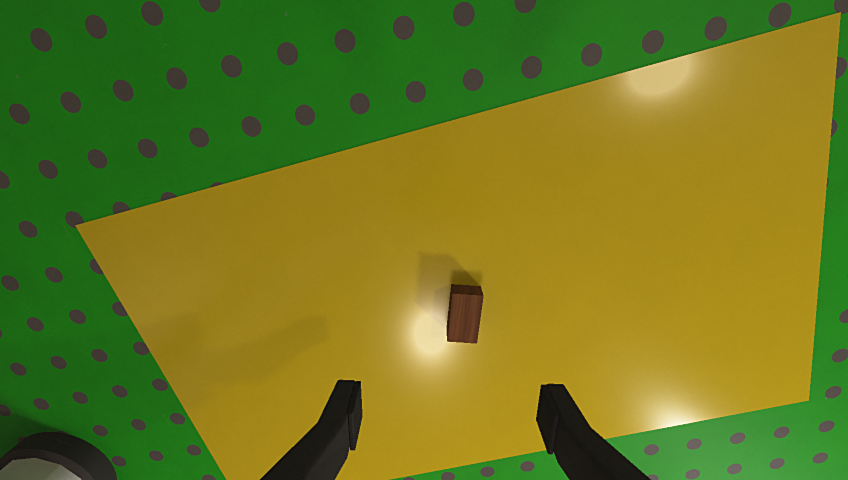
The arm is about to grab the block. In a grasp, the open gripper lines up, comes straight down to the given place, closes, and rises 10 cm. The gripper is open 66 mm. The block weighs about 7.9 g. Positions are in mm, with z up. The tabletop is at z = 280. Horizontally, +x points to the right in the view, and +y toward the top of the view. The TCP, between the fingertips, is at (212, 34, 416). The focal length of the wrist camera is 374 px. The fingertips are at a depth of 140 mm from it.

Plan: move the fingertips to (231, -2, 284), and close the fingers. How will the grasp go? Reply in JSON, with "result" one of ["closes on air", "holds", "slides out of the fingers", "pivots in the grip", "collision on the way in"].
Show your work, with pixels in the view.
Open fingertips: (419, 308) and (508, 309)
Their height above the table: 4 mm
Way in: clear.
The fingers overlap it by 11 mm from their tips.
Width at the pads: 22 mm
Once gripped, the pads press on it head-on.
Weight: about 7.9 g
Center of mass: (464, 313), 2 mm horizontally from the middle of where it's gripped
The pads can hold that.
Answer: {"result": "holds"}
